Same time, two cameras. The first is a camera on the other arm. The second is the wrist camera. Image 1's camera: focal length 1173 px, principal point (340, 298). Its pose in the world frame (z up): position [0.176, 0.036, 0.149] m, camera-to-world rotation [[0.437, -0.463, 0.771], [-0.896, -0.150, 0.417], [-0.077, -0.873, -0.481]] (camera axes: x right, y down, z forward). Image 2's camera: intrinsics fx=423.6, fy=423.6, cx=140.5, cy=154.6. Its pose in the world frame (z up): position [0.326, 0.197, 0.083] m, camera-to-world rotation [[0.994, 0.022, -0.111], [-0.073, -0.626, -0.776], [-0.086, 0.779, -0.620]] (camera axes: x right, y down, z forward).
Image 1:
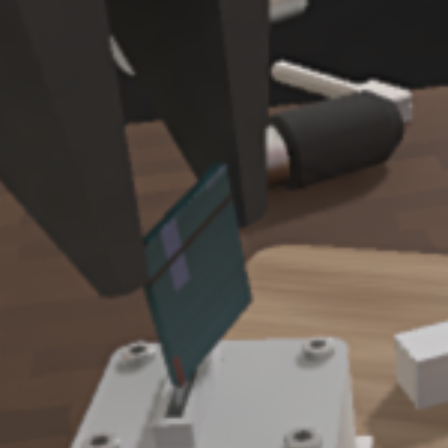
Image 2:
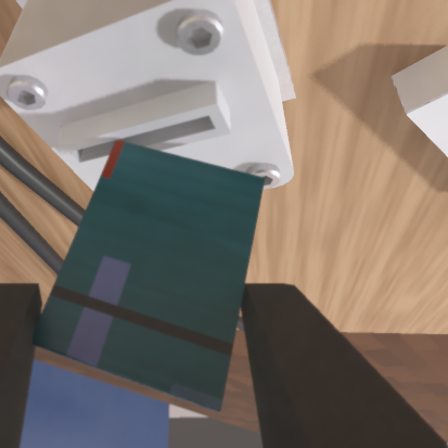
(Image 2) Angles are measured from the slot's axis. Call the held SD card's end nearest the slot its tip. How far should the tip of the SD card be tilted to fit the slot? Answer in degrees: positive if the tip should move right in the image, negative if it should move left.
-13°
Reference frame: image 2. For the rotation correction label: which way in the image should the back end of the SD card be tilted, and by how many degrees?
Right, 13°
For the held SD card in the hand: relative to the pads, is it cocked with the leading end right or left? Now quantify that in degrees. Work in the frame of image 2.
Right, 18 degrees
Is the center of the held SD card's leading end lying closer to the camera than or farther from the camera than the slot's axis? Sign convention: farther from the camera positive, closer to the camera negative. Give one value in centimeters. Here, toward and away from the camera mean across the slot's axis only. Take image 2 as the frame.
+0.06
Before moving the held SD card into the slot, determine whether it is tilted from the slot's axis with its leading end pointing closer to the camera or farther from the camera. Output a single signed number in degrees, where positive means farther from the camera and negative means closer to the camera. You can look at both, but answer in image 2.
-6
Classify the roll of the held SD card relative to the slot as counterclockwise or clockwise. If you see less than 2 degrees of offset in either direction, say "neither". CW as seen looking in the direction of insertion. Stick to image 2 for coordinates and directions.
Clockwise
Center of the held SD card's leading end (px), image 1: (213, 342)
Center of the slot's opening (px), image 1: (186, 377)
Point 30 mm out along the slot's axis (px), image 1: (161, 224)
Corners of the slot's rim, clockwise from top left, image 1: (190, 341), (207, 340), (182, 417), (163, 418)
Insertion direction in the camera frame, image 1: [0.08, 0.87, 0.48]
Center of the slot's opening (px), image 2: (138, 141)
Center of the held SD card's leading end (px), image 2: (187, 160)
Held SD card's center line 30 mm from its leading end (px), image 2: (126, 359)
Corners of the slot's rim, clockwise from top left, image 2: (69, 152), (209, 115), (215, 128), (79, 162)
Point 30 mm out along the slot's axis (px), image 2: (116, 332)
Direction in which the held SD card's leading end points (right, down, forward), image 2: [0.31, -0.81, 0.51]
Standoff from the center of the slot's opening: 0.29 cm
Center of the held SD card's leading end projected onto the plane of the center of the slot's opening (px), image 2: (188, 146)
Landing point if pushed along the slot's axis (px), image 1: (215, 356)
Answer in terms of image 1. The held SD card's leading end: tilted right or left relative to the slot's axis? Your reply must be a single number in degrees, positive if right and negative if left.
+4
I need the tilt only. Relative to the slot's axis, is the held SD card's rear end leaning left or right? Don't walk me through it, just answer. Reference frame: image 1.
Left
